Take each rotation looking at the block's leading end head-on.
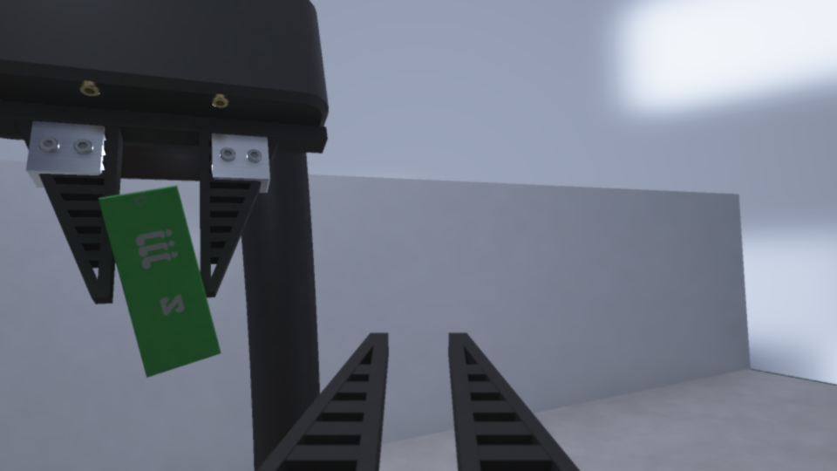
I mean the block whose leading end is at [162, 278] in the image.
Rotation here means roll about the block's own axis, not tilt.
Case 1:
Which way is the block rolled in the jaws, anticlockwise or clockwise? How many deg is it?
12.8° anticlockwise
